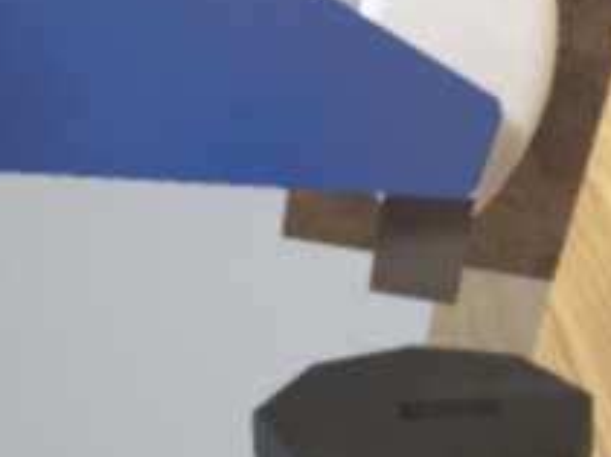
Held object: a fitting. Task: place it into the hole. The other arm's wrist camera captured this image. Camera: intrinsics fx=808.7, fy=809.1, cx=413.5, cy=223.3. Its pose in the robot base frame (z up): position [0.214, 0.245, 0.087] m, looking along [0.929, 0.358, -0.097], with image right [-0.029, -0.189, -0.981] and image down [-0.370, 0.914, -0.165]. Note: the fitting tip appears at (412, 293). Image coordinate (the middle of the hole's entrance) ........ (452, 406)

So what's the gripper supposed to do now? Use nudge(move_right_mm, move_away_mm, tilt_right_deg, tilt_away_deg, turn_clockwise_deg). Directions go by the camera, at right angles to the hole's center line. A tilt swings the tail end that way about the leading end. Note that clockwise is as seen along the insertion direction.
nudge(4.0, -9.0, -11, 0, -6)
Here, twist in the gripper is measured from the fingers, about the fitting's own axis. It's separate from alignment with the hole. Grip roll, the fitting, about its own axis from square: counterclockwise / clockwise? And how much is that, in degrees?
clockwise, 5.6°
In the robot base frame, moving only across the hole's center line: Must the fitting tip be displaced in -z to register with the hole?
yes
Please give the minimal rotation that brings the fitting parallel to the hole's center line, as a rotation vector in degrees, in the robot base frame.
[-10, -2, 1]
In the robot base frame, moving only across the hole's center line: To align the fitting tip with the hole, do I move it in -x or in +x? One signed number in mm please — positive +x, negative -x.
-9.0
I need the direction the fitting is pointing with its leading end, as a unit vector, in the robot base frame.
[-0.18, 0.98, -0.02]
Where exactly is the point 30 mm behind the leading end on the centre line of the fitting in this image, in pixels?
(459, 19)
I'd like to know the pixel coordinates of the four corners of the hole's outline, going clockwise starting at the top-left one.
(399, 399), (498, 395), (506, 413), (402, 418)
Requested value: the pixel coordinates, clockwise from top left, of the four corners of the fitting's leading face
(372, 282), (453, 296), (454, 305), (370, 291)
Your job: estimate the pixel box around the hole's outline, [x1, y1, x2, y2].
[399, 395, 506, 418]
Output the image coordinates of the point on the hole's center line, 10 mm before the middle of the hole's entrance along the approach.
(450, 312)
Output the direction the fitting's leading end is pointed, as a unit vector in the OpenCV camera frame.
[-0.16, 0.97, 0.19]
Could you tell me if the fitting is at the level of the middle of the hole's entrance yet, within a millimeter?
no
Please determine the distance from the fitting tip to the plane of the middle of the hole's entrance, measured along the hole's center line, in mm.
9.4 mm
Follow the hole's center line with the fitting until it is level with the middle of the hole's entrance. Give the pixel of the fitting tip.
(414, 374)
